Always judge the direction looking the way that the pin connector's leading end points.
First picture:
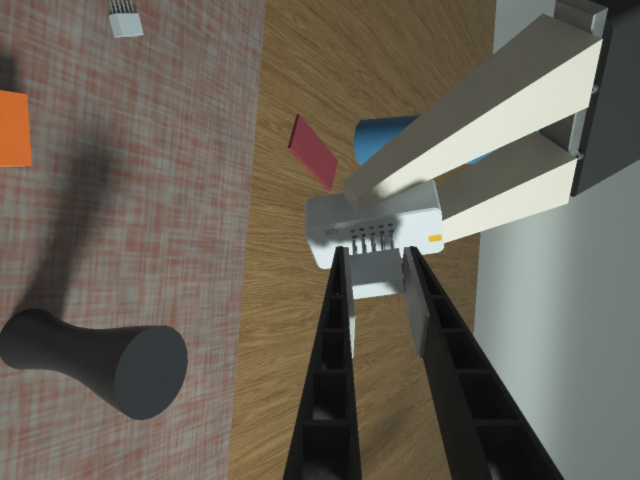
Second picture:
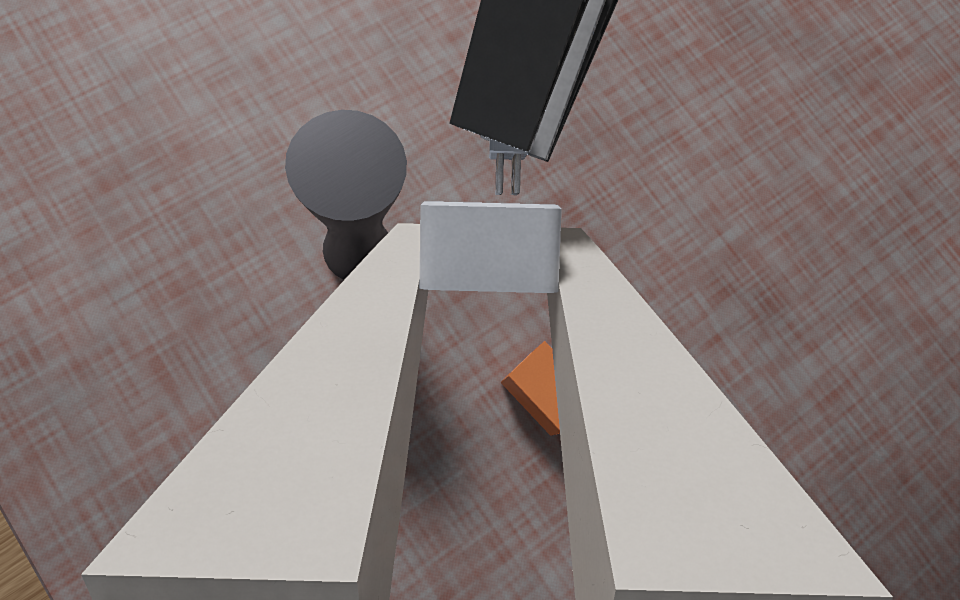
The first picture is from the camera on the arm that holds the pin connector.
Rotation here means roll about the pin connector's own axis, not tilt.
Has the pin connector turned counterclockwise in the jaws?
Yes
